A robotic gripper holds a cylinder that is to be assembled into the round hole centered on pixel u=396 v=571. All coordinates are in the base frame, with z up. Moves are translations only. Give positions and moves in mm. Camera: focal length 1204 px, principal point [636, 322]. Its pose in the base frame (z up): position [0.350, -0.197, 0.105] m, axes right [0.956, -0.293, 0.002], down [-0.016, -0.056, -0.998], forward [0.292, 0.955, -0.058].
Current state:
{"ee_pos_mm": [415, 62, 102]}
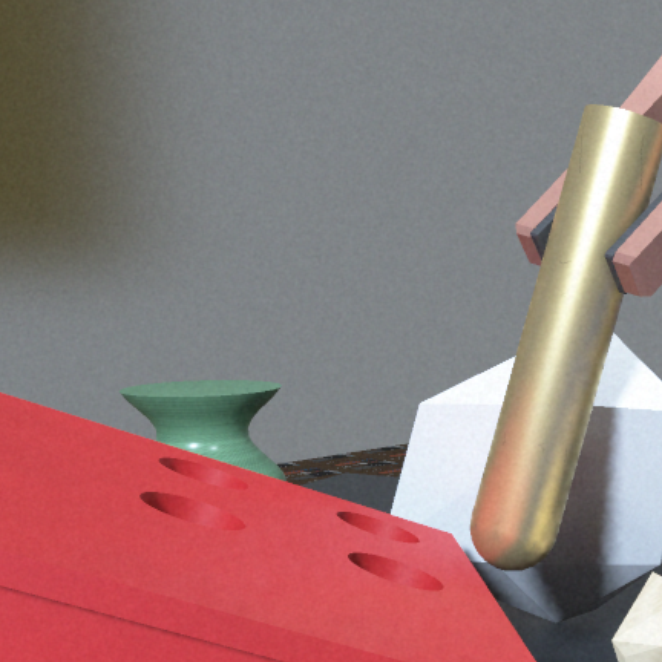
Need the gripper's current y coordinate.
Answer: 62 mm

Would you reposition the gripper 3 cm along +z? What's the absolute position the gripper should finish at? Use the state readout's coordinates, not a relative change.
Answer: [415, 62, 132]
